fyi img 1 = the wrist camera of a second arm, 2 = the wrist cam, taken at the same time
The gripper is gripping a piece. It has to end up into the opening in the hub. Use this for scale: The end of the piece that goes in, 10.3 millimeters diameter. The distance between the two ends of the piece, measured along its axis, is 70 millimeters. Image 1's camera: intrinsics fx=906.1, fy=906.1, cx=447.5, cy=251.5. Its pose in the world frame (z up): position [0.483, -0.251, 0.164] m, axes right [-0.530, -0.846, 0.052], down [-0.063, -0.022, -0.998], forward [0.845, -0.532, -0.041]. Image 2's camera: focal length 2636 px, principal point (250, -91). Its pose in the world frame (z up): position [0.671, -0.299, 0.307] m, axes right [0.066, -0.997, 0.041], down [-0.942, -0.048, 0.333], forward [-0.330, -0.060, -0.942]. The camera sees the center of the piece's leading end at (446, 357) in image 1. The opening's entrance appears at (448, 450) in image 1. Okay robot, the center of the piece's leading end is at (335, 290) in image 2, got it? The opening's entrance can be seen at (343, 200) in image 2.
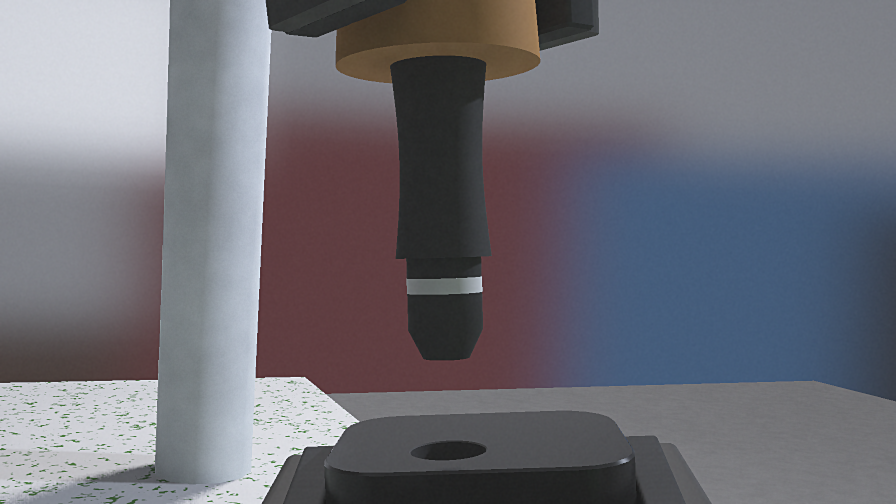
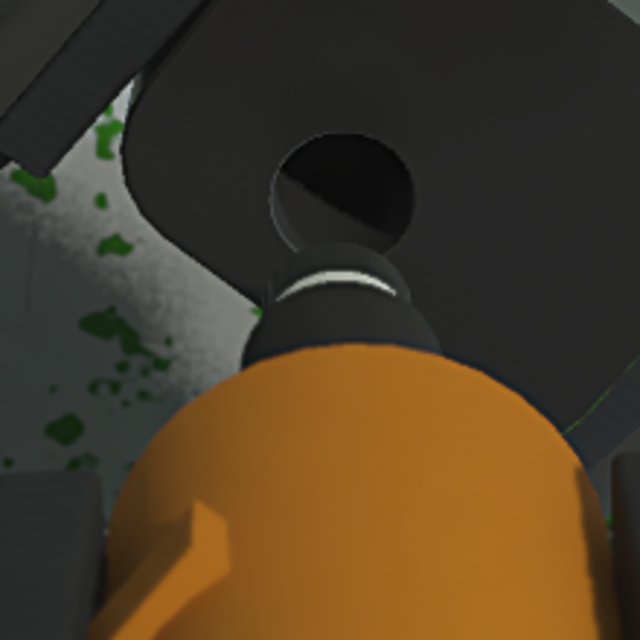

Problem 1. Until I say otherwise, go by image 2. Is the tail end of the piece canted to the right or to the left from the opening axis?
Right
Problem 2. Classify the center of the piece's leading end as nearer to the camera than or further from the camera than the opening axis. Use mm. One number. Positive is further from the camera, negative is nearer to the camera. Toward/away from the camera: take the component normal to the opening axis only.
1.3
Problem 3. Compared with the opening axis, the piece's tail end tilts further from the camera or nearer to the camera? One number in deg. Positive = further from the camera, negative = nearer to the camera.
-1
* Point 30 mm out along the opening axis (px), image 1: (439, 233)
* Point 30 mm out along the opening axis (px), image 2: (345, 382)
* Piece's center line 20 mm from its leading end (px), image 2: (344, 419)
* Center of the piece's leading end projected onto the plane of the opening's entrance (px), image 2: (334, 217)
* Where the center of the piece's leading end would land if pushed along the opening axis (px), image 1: (450, 452)
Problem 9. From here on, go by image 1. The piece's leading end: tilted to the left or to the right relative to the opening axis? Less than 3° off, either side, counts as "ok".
ok
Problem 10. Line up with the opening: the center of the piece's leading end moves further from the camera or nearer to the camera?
Further
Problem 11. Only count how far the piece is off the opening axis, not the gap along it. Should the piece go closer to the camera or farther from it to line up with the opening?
Farther
